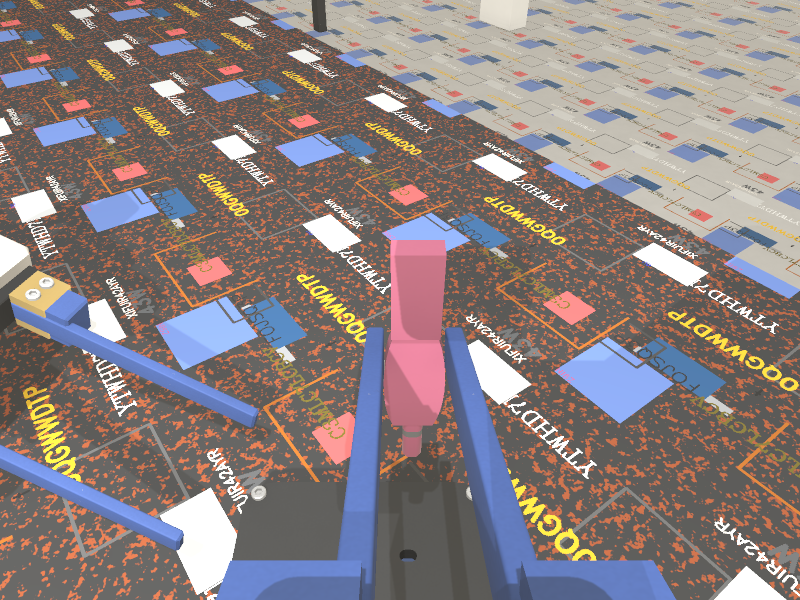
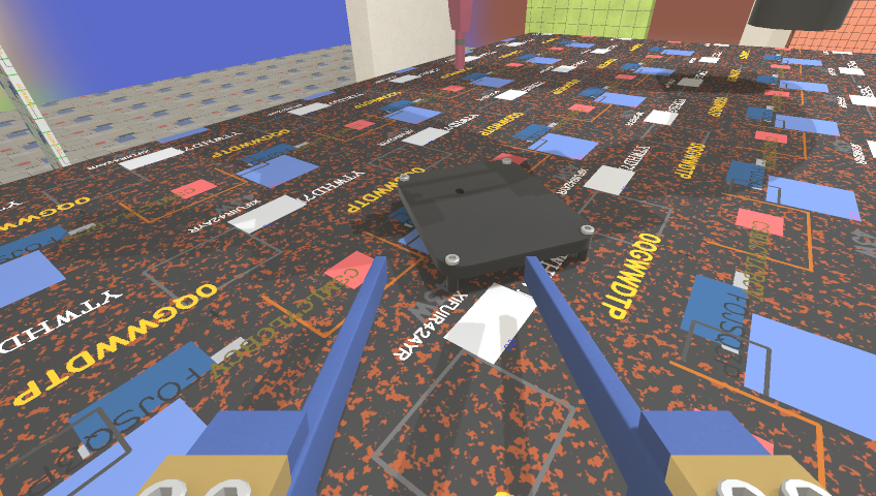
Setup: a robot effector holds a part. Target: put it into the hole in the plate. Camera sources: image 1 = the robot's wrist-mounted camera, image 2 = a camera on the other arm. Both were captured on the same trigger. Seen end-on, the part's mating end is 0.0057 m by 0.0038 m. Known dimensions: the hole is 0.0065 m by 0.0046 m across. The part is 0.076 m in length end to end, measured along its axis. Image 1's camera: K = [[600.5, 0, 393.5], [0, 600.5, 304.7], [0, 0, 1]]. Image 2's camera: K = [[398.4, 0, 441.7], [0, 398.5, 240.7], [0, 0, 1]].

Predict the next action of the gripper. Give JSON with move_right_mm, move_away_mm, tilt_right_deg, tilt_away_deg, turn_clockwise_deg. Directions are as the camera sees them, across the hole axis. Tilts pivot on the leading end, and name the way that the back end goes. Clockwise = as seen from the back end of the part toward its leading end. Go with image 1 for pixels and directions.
{"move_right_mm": 0.0, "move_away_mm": 0.0, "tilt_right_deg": 0, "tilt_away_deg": 0, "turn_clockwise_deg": 0}
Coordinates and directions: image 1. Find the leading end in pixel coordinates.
(411, 453)
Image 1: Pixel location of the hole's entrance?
(408, 555)
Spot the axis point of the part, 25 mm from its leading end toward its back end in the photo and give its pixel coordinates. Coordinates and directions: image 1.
(413, 399)
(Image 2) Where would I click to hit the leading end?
(459, 68)
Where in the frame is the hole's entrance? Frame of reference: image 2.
(459, 191)
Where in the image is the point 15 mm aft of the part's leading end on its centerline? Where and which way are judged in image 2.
(459, 33)
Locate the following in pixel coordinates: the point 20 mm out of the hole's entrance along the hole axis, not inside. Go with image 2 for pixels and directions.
(459, 157)
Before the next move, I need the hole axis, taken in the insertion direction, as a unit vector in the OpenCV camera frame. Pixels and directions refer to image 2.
[0.02, 0.82, 0.57]
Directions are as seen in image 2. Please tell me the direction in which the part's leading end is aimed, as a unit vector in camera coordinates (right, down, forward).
[0.02, 0.82, 0.57]
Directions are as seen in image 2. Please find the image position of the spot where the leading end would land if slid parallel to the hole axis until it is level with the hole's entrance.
(459, 191)
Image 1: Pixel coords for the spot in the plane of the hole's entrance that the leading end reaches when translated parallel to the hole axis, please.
(408, 555)
